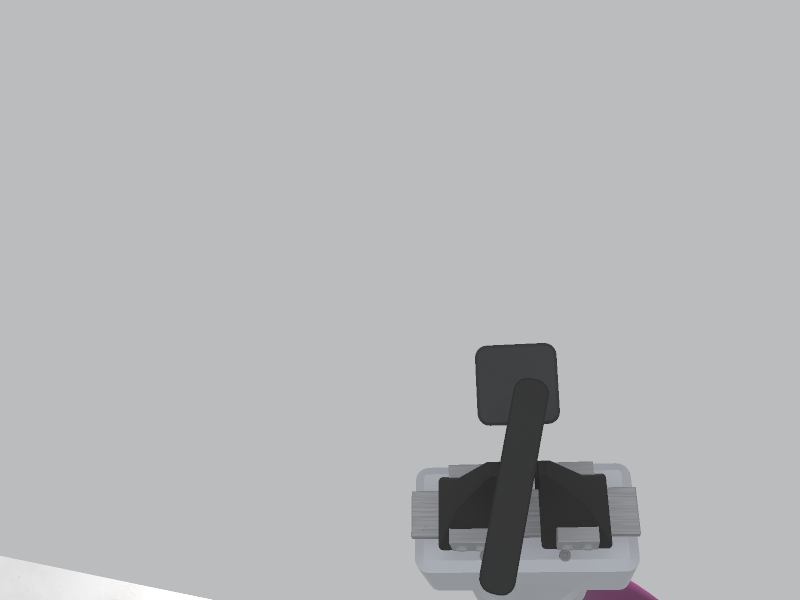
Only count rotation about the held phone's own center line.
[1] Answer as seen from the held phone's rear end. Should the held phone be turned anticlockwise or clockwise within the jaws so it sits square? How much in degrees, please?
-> 13° clockwise
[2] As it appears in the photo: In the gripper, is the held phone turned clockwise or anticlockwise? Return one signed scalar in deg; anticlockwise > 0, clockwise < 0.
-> -13
